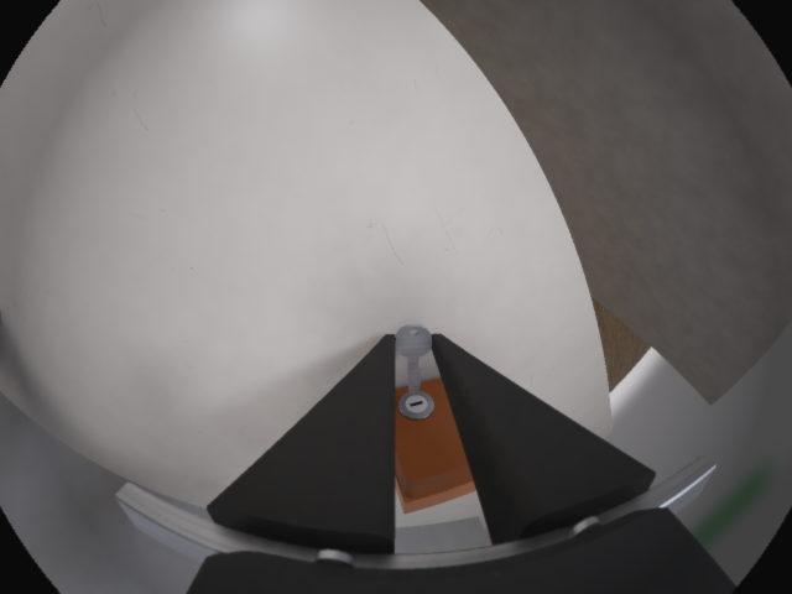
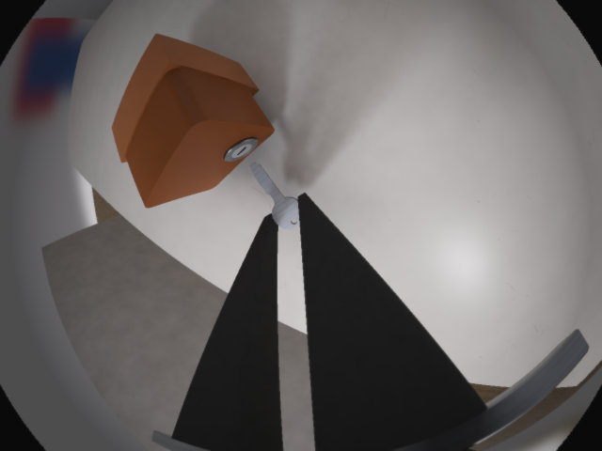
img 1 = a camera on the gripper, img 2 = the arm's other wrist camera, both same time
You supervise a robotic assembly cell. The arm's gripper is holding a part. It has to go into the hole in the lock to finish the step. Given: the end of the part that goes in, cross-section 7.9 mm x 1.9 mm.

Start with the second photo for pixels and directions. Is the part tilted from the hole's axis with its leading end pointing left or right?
left

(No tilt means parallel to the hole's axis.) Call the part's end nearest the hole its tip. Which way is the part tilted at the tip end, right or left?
Left

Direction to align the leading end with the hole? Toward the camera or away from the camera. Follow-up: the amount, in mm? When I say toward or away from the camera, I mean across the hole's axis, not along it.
away, 0.7 mm

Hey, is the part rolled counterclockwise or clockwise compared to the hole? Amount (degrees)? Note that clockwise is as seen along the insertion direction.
Can't tell exactly from this view: probably between 30 deg clockwise and 1 deg clockwise. I'd look again from closer, or from another side.

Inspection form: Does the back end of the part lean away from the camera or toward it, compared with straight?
The back end leans 10° away from the camera.

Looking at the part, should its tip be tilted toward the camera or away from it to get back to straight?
away
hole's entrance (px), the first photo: [416, 403]
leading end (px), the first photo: [415, 394]
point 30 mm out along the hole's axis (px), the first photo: [418, 372]
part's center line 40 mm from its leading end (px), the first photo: [413, 337]
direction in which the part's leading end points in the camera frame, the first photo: [0.06, 0.93, 0.36]
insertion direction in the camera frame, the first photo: [0.02, 0.84, 0.54]
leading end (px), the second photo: [251, 164]
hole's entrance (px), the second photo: [241, 151]
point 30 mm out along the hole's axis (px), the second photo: [266, 192]
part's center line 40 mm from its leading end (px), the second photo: [290, 216]
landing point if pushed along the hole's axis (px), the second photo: [242, 149]
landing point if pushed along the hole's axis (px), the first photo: [414, 404]
